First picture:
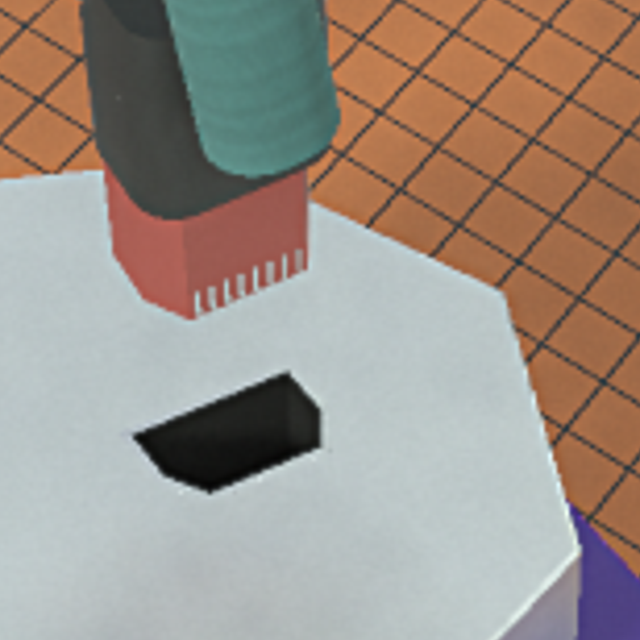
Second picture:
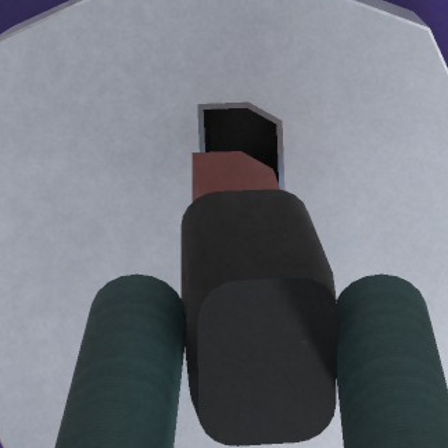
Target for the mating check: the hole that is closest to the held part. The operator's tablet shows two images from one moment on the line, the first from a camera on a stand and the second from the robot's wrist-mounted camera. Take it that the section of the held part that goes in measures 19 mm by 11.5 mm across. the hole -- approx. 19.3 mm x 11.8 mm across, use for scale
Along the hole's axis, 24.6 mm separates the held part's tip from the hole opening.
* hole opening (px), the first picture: [237, 436]
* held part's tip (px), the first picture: [222, 258]
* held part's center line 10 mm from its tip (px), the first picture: [217, 193]
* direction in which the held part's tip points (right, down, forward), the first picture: [0.13, 0.69, 0.71]
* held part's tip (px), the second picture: [232, 214]
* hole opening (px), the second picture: [242, 165]
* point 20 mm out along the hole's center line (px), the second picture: [240, 201]
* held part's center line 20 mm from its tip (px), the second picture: [246, 274]
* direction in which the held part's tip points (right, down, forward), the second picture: [-0.12, -0.20, 0.97]
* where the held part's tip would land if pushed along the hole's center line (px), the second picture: [236, 169]
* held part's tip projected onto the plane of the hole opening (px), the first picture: [228, 432]
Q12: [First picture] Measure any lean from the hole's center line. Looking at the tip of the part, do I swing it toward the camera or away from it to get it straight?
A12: Toward
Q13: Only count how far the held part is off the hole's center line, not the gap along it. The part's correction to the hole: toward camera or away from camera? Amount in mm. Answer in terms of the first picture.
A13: Toward camera, 0.7 mm.
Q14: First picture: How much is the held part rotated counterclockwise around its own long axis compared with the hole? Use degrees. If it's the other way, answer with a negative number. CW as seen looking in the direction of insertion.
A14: -2
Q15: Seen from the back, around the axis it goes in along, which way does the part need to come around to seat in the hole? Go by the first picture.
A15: Counterclockwise
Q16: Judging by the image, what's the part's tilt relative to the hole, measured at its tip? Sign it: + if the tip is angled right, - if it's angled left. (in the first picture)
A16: 2°
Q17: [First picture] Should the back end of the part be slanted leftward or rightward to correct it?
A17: It should be slanted rightward.
